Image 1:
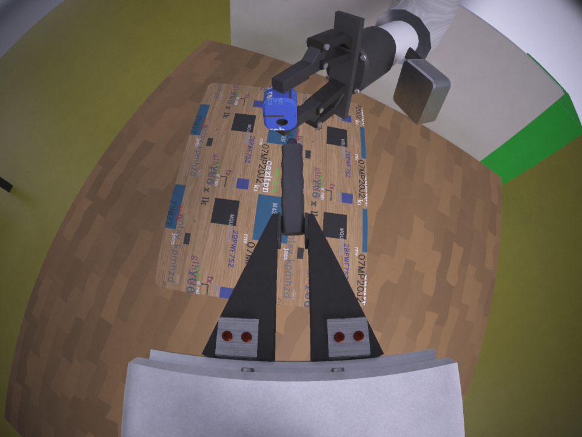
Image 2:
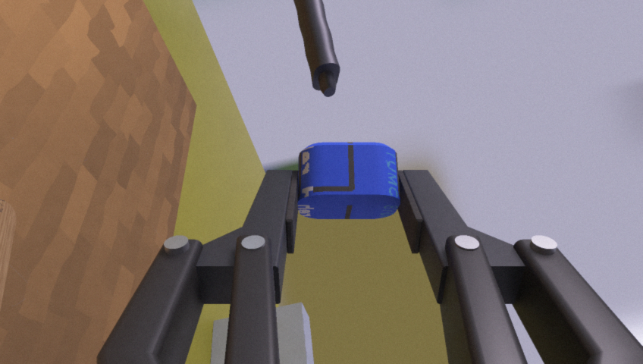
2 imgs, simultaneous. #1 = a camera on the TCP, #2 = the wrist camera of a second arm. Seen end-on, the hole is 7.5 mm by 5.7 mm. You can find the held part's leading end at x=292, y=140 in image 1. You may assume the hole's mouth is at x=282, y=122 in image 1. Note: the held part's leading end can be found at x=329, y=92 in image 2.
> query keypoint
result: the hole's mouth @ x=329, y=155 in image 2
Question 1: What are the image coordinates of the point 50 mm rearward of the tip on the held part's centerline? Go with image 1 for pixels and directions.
x=292, y=216

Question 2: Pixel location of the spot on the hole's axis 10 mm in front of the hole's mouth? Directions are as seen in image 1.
x=281, y=132

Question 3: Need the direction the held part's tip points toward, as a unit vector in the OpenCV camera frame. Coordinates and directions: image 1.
[-0.01, -0.95, 0.30]

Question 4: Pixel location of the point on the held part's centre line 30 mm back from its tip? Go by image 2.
x=311, y=14

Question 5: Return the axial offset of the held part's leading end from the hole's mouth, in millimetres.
17.3 mm

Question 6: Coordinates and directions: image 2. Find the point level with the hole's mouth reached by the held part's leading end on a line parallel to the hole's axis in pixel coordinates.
x=330, y=144

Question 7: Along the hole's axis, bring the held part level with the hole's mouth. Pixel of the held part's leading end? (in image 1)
x=292, y=122

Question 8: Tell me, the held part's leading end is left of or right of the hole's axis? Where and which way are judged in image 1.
right

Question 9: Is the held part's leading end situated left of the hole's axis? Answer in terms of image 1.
no

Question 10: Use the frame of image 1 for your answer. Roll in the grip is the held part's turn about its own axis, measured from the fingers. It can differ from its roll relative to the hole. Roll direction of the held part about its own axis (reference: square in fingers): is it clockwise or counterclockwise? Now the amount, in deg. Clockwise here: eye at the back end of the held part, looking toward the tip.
counterclockwise, 5.9 degrees

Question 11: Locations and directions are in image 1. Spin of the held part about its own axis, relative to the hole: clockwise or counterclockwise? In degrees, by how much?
counterclockwise, 6.0 degrees

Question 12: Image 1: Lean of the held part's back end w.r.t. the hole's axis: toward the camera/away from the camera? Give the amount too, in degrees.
away, 11.1 degrees

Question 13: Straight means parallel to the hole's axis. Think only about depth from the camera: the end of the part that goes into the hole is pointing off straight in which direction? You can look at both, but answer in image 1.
Toward the camera

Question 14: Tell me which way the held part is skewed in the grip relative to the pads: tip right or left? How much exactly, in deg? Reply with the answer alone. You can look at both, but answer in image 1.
left, 0.5 degrees
